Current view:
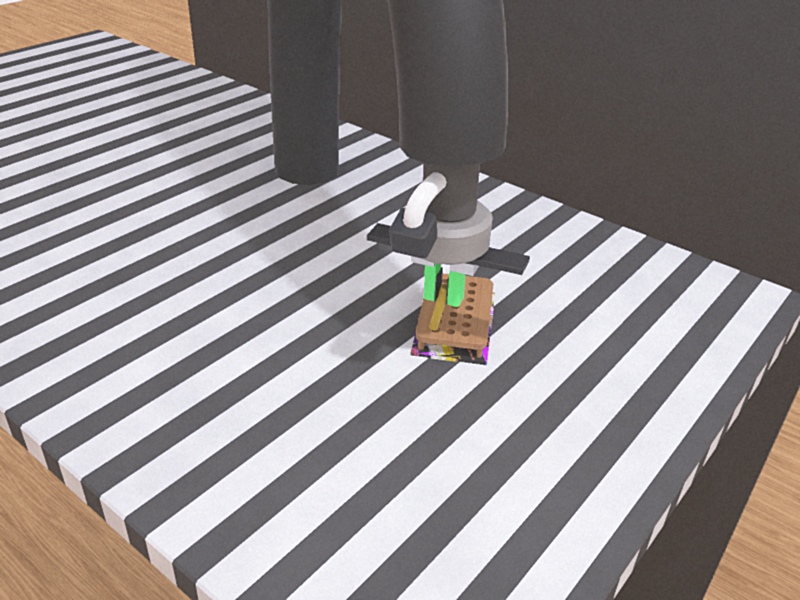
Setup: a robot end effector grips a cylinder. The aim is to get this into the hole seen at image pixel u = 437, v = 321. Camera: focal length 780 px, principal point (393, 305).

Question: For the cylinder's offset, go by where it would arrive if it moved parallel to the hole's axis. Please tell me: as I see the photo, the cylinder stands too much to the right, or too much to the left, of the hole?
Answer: Too much to the left

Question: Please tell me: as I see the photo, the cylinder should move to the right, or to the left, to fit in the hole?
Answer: To the right

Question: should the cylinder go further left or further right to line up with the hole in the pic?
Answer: further right

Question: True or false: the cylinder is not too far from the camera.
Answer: True

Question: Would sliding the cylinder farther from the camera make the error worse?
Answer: No

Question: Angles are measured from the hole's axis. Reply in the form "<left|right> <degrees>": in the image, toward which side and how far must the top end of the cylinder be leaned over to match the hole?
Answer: left 9

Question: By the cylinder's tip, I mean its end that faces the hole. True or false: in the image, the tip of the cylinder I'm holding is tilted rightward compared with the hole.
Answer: False

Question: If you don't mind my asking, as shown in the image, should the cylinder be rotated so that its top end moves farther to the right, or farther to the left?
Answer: Its top end should move 9° farther to the left.
